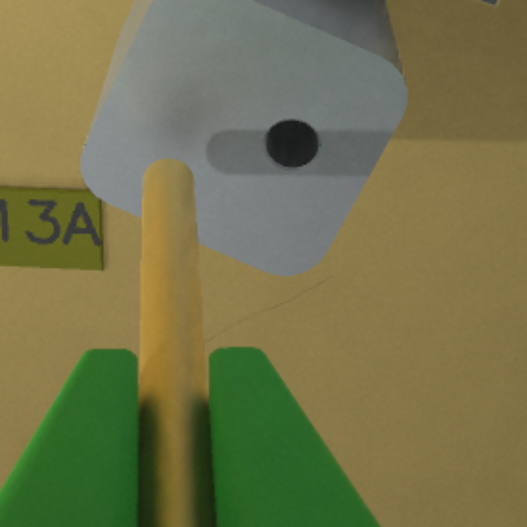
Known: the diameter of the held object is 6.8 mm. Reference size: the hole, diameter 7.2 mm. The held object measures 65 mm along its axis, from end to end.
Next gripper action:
Swing the held object's rear end 6° left, pivoting on its leading end. Move the held object 16.1 mm right and 2.7 mm toward the camera. Then guide it straight in.
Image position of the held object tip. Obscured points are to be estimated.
(168, 178)
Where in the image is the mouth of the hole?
(292, 145)
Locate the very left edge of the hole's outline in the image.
(265, 142)
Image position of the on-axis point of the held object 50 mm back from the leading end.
(175, 460)
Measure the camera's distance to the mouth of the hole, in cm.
16.4 cm
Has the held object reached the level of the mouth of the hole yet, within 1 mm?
no
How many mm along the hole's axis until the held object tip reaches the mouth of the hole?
7.2 mm
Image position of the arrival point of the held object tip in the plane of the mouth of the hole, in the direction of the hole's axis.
(172, 152)
